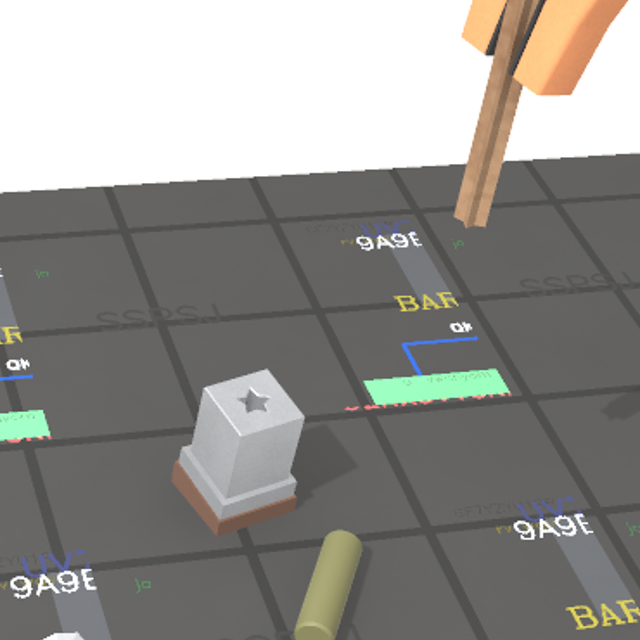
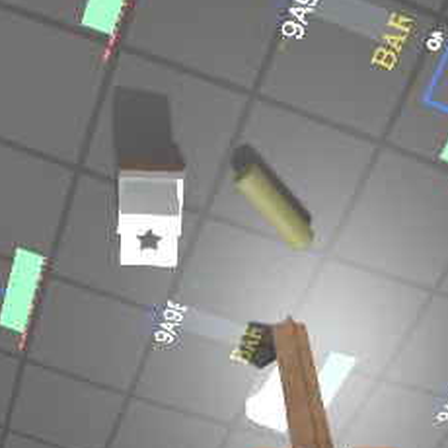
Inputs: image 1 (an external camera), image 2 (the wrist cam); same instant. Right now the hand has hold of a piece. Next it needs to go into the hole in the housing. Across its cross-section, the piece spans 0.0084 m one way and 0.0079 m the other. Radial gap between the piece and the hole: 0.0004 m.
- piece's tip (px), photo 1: [470, 219]
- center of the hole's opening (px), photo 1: [254, 401]
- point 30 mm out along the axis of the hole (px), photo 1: [273, 325]
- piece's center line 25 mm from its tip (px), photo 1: [491, 138]
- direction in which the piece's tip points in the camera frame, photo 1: [-0.09, 0.69, 0.72]
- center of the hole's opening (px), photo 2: [149, 240]
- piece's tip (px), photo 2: [287, 328]
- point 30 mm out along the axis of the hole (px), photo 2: [148, 286]
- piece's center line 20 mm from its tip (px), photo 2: [298, 384]
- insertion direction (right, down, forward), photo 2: [-0.07, -0.39, 0.92]
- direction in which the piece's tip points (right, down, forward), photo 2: [-0.04, -0.43, 0.90]
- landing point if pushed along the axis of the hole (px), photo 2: [247, 178]
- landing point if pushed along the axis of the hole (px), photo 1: [393, 455]
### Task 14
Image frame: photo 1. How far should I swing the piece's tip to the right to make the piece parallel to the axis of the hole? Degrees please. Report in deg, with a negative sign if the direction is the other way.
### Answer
-3
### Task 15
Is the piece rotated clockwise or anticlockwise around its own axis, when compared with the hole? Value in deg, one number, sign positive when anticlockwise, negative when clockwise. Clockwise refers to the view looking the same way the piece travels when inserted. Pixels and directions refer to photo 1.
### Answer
+2
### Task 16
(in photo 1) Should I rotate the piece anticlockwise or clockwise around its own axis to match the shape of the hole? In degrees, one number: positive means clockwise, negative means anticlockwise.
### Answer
+2
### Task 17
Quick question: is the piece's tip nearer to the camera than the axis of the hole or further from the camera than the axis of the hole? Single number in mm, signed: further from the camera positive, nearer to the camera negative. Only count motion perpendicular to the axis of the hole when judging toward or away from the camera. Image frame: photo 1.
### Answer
-6.0
